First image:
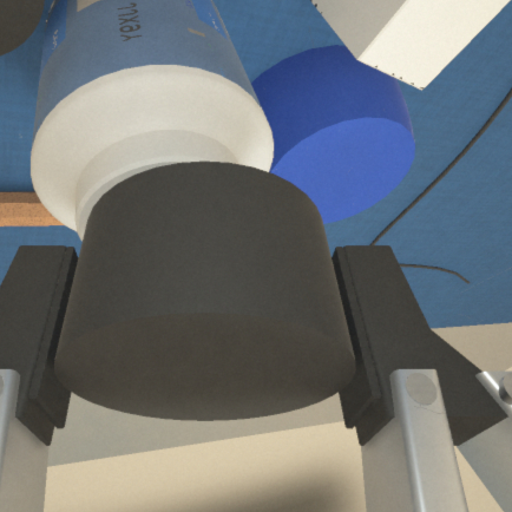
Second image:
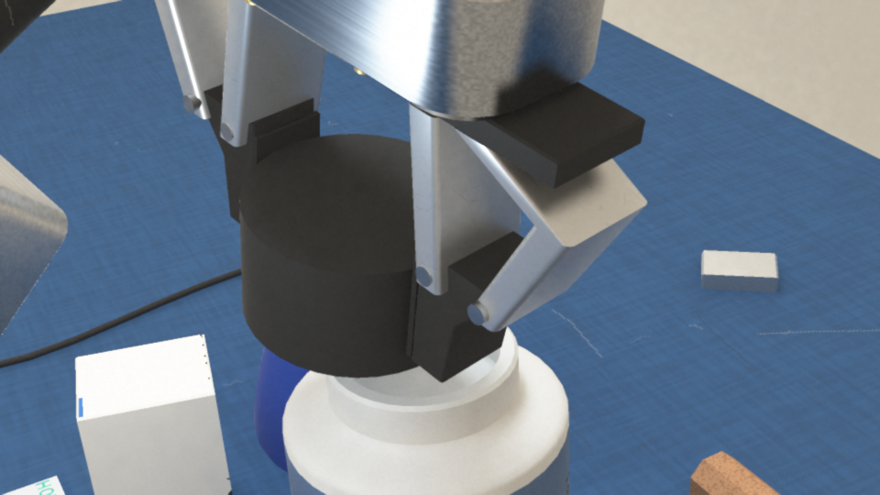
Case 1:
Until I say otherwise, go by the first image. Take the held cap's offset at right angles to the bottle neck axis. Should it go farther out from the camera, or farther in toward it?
Farther out from the camera, 12.2 mm.
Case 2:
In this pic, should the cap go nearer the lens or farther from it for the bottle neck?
Farther
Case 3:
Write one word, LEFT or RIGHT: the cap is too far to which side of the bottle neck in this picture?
RIGHT
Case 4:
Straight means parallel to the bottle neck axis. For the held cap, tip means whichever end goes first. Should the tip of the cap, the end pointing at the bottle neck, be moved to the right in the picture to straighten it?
No
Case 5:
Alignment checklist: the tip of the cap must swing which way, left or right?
left
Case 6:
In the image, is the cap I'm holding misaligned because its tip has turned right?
Yes
